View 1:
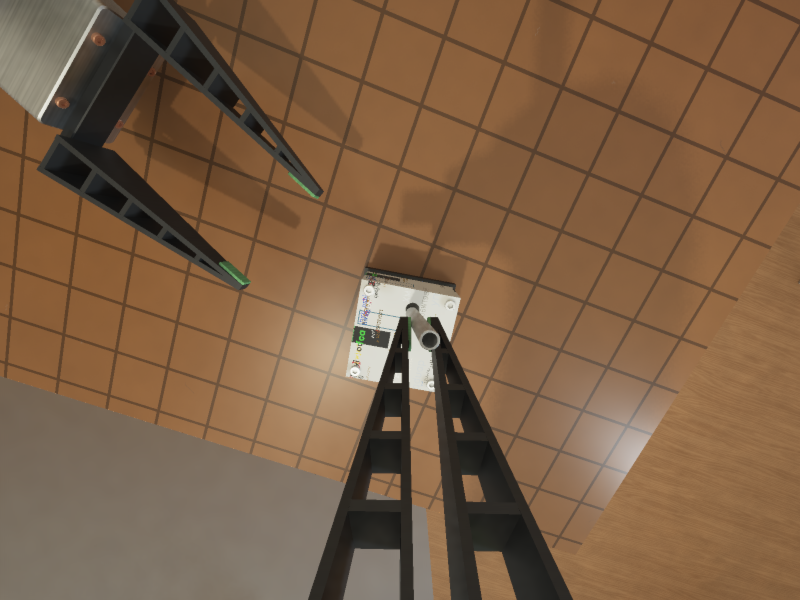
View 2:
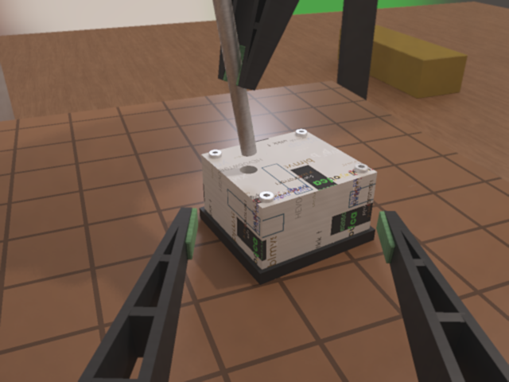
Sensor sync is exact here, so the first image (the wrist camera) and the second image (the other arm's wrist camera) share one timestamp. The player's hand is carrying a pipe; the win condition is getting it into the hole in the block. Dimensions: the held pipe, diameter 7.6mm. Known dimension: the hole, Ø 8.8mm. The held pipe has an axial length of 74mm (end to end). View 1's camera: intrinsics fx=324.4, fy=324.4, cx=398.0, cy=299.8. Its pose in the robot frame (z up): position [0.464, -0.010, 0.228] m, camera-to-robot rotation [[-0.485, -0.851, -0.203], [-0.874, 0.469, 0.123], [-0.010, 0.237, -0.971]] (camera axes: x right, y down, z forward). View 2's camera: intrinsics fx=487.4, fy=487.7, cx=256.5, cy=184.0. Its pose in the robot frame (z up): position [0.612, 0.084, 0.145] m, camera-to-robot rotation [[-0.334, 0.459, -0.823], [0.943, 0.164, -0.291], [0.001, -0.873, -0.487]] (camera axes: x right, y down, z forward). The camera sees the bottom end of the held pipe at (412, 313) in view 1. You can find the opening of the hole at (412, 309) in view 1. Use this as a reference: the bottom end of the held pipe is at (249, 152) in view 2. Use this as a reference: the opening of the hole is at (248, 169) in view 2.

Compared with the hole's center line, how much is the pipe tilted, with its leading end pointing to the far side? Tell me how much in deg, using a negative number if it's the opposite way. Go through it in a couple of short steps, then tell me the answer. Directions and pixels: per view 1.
Leading end at (412, 313)
50 mm back along its center line: (422, 328)
If it were straight, that would be at (415, 345)
The difference has a component of 15.2 px to the near side
At about 2.15 px/mm, that's 15.2 / 2.15 = 7.1 mm
Its tail end leans asin(7.1 / 50) = 8° that way, so its leading end points to the far side
=> 8
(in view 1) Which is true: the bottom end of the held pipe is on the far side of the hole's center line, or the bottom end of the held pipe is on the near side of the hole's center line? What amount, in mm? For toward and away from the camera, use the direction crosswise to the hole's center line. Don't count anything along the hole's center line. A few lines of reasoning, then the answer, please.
View 1: leading end at (412, 313), hole at (412, 309)
View 2: leading end at (249, 152), hole at (248, 169)
Let g be the gap along the axis, d the offset away from view 1's camera, and s the offset to the right in view 1
s ≈ -0.5 mm
In view 1 it looks 2.4 mm out along the axis: 0.27 g + 0.96 d = 2.4
In view 2 it looks 8.2 mm out along the axis: 0.89 g + 0.34 d + 0.31 s = 8.2
Solving: g = 9.4 mm, d = -0.2 mm
=> 0.2 mm to the near side
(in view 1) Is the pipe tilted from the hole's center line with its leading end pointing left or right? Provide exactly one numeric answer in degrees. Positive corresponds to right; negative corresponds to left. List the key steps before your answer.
Leading end at (412, 313)
50 mm back along its center line: (422, 328)
If it were straight, that would be at (415, 345)
The difference has a component of 8.4 px right
At about 2.28 px/mm, that's 8.4 / 2.28 = 3.7 mm
Its tail end leans asin(3.7 / 50) = 4° that way, so its leading end points left
=> -4
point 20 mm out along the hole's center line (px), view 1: (413, 319)
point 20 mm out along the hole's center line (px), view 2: (248, 131)
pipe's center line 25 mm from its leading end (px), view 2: (240, 104)
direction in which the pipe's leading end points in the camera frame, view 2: [0.15, 0.83, 0.53]
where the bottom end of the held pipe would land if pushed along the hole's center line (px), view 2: (249, 170)
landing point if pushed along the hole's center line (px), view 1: (411, 309)
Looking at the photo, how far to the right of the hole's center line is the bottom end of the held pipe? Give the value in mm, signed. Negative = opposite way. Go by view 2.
0.3
